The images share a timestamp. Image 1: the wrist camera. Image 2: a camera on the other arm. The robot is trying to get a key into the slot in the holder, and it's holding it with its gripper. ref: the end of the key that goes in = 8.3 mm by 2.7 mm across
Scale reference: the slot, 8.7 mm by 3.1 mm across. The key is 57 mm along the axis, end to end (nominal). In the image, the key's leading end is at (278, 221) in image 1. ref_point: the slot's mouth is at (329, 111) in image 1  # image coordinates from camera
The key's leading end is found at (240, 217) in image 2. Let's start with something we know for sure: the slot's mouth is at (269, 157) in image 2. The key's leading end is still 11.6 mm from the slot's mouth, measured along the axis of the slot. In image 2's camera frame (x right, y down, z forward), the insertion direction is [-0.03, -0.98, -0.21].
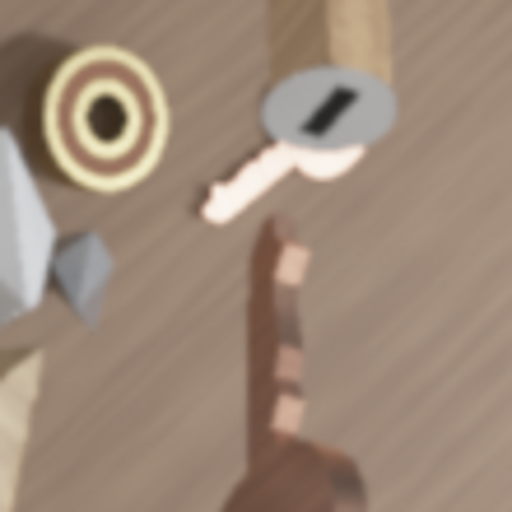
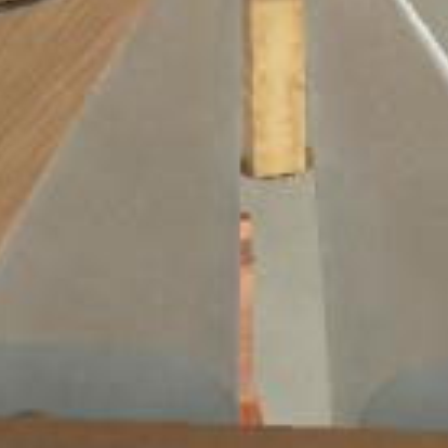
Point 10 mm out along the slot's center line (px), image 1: (332, 188)
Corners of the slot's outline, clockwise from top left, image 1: (337, 83), (363, 92), (321, 138), (297, 130)
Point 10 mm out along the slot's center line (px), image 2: (270, 221)
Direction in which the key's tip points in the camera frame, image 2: [-0.01, -0.98, -0.22]
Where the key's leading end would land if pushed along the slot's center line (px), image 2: (238, 144)
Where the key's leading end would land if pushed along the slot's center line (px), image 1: (277, 132)

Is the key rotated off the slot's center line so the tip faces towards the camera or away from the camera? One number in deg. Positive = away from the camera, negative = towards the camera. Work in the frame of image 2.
0

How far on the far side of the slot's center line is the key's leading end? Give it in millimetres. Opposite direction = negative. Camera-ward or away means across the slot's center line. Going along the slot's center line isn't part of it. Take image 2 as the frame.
+4.7

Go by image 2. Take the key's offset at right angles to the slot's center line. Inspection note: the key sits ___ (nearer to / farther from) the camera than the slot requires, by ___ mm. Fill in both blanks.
Farther from, 4.7 mm

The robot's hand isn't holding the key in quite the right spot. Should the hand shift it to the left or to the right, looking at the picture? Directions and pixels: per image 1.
It should shift it to the right.

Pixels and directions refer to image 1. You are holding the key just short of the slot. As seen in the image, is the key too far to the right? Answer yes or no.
No
